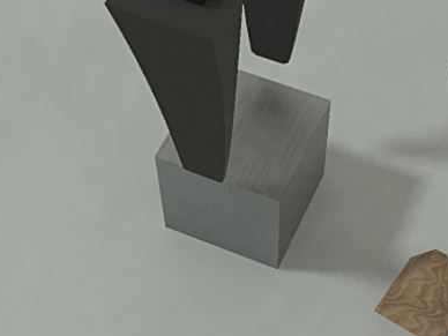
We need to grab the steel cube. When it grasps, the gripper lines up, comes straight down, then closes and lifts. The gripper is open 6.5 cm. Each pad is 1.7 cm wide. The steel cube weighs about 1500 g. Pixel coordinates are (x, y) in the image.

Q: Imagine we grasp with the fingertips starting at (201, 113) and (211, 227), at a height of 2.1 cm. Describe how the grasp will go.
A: A finger hits the steel cube on the way in.
